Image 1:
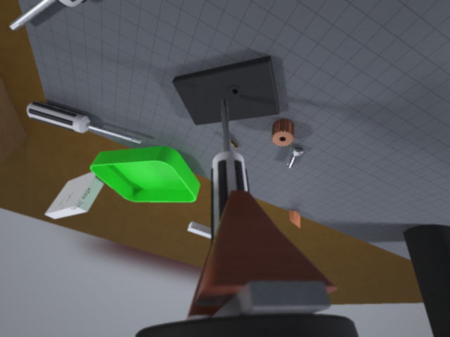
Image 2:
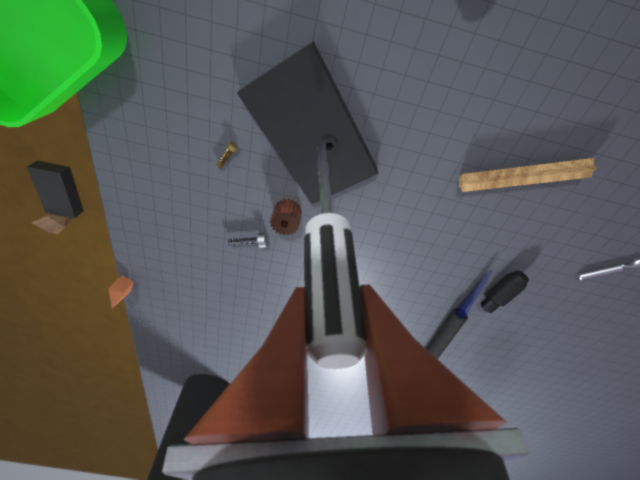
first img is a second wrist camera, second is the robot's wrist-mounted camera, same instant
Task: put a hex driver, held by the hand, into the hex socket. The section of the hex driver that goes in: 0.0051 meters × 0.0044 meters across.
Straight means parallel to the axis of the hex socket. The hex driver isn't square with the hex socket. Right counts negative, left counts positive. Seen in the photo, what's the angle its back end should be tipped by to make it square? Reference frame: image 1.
12°

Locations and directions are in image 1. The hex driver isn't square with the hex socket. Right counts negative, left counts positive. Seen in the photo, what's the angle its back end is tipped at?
-12°

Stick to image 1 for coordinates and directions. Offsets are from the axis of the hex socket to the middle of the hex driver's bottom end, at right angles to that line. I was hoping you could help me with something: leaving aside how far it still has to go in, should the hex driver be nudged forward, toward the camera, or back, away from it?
forward

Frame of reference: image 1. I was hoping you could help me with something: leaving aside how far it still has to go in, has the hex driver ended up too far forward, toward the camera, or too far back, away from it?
back

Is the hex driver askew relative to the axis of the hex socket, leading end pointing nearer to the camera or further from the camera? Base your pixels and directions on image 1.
further
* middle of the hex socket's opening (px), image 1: (235, 91)
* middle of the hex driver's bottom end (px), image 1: (224, 101)
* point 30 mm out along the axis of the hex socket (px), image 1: (228, 115)
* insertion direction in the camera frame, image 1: [0.18, -0.79, 0.59]
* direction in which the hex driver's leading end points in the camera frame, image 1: [-0.04, -0.76, 0.65]
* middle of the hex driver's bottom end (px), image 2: (321, 143)
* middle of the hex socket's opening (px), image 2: (329, 146)
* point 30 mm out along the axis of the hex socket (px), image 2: (327, 169)
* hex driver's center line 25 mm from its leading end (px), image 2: (323, 171)
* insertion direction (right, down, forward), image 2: [0.06, -0.61, 0.79]
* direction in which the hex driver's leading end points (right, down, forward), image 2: [-0.04, -0.76, 0.65]
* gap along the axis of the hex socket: 11.0 mm
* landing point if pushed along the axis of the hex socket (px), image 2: (322, 135)
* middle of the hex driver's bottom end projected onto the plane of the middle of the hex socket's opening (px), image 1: (226, 93)
